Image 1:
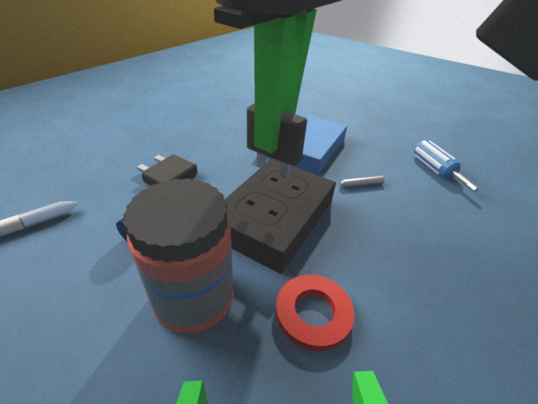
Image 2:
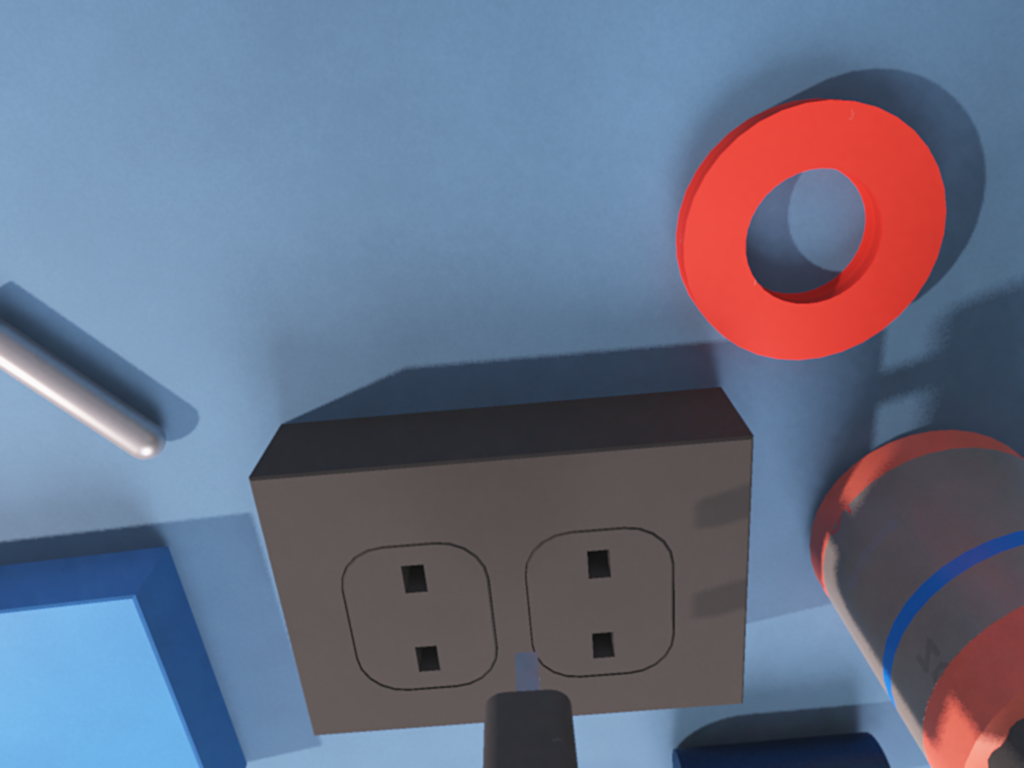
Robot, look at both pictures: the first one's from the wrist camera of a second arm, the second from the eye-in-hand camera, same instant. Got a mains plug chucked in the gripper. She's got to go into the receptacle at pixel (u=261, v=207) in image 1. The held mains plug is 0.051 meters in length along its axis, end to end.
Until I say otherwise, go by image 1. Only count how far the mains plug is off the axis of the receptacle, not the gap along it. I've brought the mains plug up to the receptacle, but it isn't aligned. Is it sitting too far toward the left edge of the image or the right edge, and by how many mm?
The right edge, 7 mm
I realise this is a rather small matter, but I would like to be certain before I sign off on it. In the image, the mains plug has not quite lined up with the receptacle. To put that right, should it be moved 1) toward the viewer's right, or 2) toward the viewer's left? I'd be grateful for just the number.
2
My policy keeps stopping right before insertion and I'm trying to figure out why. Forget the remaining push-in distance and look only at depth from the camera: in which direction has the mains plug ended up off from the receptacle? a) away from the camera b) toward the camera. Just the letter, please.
a
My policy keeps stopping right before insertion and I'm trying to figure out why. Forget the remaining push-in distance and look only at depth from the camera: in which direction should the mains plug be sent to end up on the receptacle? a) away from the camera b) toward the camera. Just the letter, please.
b
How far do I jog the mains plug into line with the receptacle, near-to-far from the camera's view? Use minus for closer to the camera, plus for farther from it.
-15 mm
